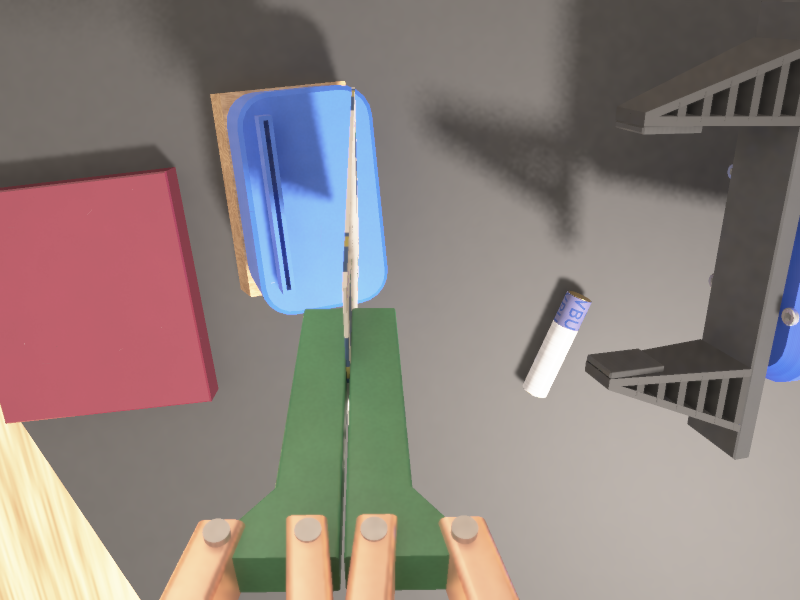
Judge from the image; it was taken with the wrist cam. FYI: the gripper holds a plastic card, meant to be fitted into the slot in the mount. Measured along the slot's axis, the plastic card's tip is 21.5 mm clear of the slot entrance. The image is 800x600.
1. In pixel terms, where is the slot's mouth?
(277, 207)
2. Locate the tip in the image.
(355, 172)
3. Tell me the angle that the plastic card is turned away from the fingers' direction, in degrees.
0
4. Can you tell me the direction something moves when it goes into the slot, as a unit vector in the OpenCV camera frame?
[-0.29, -0.24, 0.92]
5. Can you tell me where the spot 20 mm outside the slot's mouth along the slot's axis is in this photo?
(288, 217)
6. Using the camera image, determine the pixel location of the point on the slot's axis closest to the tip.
(289, 217)
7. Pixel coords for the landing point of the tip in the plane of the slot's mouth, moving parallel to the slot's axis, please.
(339, 166)
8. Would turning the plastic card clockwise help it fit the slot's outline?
No.
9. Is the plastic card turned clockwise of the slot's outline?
Yes.
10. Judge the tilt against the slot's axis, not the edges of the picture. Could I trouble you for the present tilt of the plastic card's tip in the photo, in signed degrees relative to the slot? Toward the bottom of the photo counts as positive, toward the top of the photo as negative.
-26°
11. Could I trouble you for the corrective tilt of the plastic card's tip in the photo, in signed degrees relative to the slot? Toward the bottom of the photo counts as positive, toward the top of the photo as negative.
+26°
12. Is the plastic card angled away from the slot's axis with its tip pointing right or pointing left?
Right
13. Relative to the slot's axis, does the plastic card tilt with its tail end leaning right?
No
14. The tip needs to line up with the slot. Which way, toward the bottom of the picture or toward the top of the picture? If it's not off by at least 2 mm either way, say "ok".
Down
